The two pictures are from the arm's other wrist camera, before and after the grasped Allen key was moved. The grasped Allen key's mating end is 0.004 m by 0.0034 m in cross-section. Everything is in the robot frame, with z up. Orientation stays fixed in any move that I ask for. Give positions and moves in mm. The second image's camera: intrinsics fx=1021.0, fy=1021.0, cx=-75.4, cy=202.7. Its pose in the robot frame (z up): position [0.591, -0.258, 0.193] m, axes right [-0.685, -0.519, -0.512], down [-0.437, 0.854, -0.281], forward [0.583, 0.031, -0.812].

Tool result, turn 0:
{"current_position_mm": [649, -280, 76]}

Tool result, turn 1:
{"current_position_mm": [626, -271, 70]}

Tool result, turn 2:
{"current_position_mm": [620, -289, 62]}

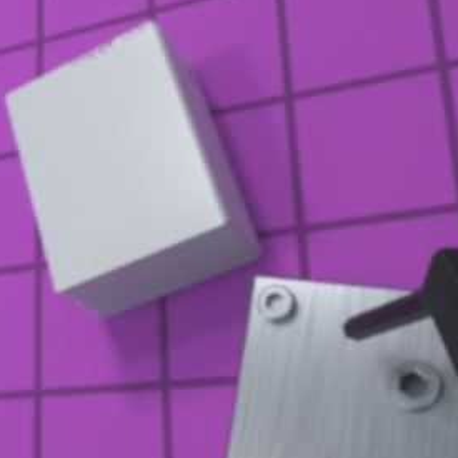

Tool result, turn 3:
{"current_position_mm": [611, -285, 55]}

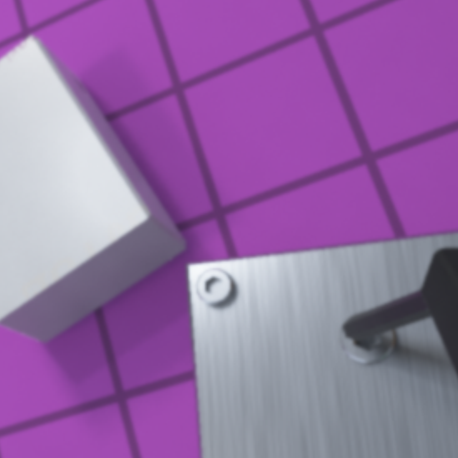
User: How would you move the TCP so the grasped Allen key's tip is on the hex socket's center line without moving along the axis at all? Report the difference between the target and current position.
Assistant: [-1, 0, 0]
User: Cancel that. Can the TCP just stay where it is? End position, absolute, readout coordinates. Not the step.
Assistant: [611, -285, 55]
